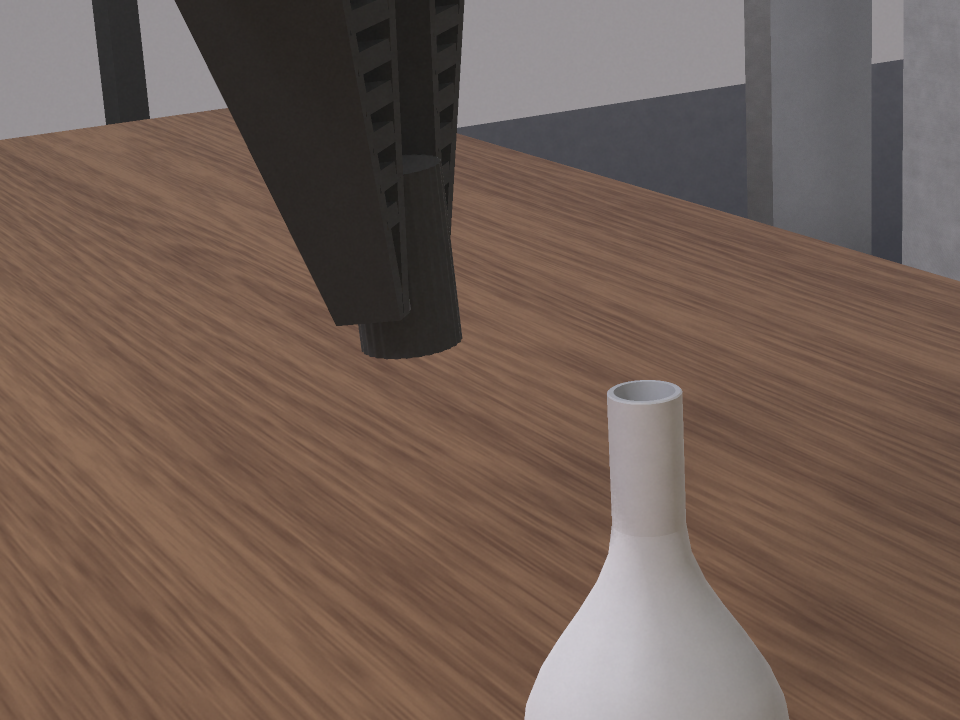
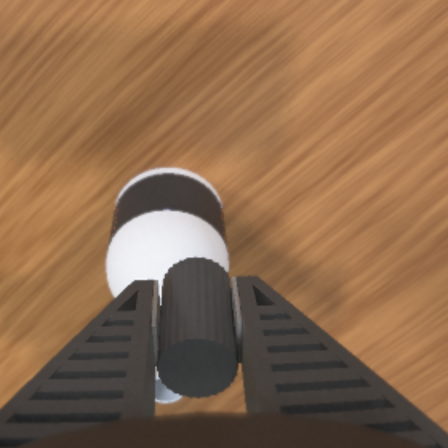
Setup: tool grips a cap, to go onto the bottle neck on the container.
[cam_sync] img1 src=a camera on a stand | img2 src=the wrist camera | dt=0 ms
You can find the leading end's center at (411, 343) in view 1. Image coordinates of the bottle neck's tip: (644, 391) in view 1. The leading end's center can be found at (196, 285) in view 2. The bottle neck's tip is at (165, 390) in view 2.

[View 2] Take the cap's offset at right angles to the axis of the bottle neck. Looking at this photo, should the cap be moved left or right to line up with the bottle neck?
It should be moved left.
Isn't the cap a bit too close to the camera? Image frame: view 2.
Yes
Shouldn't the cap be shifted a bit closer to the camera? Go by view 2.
No
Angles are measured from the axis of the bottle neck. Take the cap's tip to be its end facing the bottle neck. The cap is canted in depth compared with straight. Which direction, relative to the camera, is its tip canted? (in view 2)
Away from the camera
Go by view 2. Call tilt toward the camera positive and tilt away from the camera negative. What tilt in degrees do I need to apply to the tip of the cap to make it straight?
+3°
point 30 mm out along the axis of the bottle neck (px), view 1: (637, 180)
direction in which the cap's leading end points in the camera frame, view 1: [0.11, 0.95, 0.29]
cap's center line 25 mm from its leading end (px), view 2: (197, 362)
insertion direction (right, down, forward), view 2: [-0.02, -0.61, 0.79]
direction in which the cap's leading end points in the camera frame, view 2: [-0.01, -0.57, 0.82]
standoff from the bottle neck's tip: 3.4 mm
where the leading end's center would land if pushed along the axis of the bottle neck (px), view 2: (196, 276)
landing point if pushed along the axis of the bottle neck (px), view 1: (413, 365)
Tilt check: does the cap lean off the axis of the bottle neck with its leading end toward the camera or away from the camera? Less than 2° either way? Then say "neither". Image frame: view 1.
neither
